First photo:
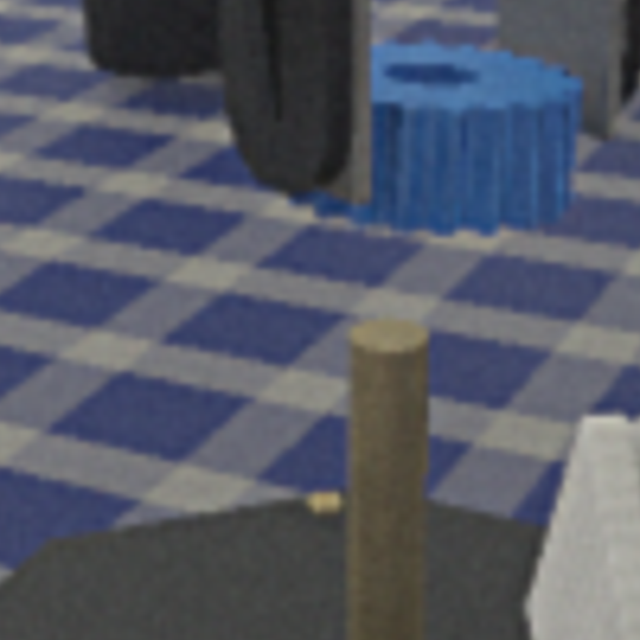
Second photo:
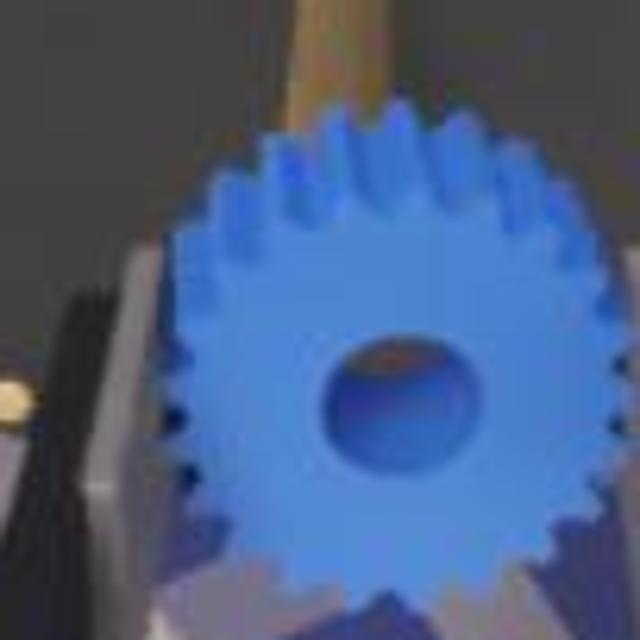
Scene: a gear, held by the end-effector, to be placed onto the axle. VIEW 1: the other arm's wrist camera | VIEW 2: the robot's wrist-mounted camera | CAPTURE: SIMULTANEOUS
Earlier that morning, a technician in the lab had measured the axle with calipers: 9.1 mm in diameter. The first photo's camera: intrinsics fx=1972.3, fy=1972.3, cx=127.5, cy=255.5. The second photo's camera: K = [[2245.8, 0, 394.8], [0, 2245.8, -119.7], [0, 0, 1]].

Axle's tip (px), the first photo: (389, 334)
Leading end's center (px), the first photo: (421, 192)
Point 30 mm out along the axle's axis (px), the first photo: (391, 82)
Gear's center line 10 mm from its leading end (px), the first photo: (428, 105)
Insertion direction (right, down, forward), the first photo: [0.04, 0.93, 0.37]
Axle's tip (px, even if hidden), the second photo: (334, 197)
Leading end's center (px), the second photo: (385, 307)
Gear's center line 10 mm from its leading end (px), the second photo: (397, 378)
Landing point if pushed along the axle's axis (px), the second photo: (386, 202)
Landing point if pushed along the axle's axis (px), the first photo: (419, 326)

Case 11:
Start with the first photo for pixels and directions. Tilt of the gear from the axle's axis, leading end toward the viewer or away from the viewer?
Toward

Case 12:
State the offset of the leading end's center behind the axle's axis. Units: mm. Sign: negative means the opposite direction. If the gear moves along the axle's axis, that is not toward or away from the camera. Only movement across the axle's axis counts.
2

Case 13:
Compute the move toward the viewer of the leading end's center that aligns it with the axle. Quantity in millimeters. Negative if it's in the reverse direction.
2

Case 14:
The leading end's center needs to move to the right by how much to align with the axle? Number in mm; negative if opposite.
-3

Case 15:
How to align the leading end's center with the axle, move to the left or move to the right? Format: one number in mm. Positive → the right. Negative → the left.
-3

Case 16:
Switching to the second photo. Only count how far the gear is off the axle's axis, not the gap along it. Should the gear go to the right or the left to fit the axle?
It should go to the left.

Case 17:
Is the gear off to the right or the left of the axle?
It's off to the right.

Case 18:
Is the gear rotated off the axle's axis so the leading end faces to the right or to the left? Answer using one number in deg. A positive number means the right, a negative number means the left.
-5
